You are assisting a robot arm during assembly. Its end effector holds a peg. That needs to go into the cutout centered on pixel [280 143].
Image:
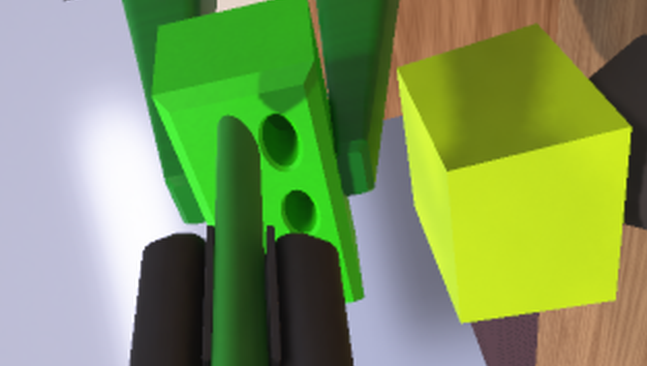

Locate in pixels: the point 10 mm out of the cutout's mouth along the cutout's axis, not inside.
[284, 197]
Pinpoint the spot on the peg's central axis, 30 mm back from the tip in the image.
[240, 332]
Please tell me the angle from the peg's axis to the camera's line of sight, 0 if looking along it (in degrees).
36.8 deg
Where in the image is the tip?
[239, 142]
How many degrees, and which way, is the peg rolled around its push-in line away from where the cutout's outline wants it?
7.1° counterclockwise.
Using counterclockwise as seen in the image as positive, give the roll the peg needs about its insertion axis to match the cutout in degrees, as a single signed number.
-7.1
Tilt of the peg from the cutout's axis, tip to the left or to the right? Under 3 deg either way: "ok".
ok
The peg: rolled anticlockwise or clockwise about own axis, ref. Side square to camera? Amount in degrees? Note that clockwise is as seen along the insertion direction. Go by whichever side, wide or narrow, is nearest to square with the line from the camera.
anticlockwise, 21.1 deg
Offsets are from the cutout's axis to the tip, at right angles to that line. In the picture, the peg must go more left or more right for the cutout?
More right
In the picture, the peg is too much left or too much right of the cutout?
Too much left
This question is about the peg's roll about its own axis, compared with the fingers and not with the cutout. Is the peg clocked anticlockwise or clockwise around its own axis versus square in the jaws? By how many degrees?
anticlockwise, 22.0 deg
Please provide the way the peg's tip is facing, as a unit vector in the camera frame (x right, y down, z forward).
[0.00, -0.73, 0.68]
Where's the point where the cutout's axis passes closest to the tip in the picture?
[283, 178]
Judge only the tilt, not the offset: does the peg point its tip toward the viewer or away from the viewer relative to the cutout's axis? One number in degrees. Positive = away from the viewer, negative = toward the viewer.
4.9
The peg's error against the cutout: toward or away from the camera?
Toward
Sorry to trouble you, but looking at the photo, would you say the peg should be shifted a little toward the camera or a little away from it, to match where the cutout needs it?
away
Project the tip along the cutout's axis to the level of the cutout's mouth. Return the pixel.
[238, 108]
